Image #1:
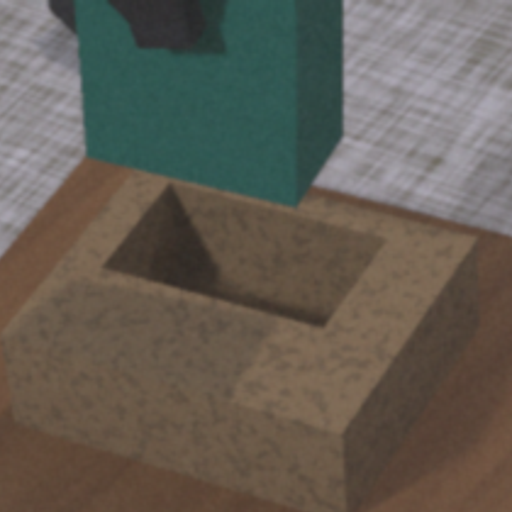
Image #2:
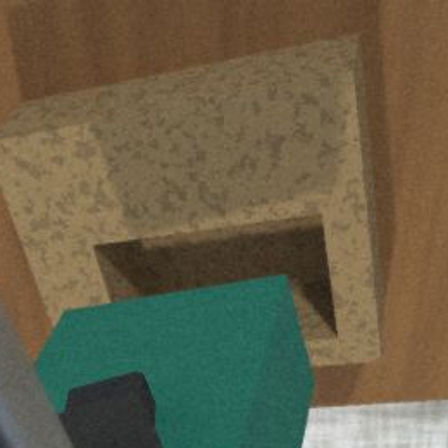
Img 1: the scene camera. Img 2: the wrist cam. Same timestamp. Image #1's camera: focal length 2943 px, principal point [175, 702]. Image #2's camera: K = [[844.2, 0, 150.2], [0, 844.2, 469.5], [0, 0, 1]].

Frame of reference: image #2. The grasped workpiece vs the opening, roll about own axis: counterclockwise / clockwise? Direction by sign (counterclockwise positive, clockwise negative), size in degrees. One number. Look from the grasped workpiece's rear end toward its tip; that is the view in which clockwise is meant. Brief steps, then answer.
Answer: Across its tip, its midline runs from [90, 356] to [298, 328]
Matched to the opening, that would run from [88, 350] to [299, 335]
So it's rolled about 4° counterclockwise
=> 4

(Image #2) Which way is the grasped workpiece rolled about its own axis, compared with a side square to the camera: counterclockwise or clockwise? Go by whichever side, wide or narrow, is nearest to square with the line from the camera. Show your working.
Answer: Across its tip, its midline runs from [90, 356] to [298, 328]
Square to the camera, that would run from [84, 304] to [293, 382]
So it's rolled about 34° counterclockwise
=> Counterclockwise

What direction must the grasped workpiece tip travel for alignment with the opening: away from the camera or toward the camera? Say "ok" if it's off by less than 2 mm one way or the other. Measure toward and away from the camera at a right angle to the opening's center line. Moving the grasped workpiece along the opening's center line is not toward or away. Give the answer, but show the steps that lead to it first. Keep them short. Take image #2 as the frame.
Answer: Image #2: tip at [189, 343], opening at [215, 292]
Image #1: tip at [214, 150], opening at [244, 253]
Let g be the gap along the axis, d the offset away from image #2's camera, and s the offset to the right in image #2
s ≈ -1.4 mm
In image #2 it looks 8.2 mm out along the axis: 0.53 g + 0.85 d + 0.01 s = 8.2
In image #1 it looks 15.3 mm out along the axis: 0.78 g + 0.33 d + 0.54 s = 15.3
Solving: g = 22.4 mm, d = -4.3 mm
=> Away

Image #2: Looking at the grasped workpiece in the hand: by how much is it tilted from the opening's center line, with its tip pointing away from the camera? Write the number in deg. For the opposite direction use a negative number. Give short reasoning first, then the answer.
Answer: Tip at [189, 343]
10 mm back along its center line: [172, 386]
If it were straight, that would be at [175, 384]
The difference has a component of 3.0 px away from the camera
At about 5.7 px/mm, that's 3.0 / 5.7 = 0.5 mm
Its rear end leans asin(0.5 / 10) = 3° that way, so its tip points toward the camera
=> -3
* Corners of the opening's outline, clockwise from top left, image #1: [169, 181], [388, 238], [323, 328], [100, 267]
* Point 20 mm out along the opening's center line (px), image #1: [234, 148]
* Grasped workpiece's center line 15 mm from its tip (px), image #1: [211, 64]
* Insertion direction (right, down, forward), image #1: [0.09, 0.67, 0.74]
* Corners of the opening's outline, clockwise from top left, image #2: [92, 245], [321, 213], [338, 338], [128, 357]
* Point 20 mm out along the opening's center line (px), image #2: [193, 359]
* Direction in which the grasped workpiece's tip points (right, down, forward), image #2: [0.25, -0.69, 0.68]
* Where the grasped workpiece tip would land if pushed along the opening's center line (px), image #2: [215, 267]
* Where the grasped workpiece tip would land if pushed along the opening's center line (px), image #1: [226, 269]

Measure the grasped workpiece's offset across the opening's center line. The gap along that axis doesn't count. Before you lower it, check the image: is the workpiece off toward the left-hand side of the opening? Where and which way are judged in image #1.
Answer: Yes
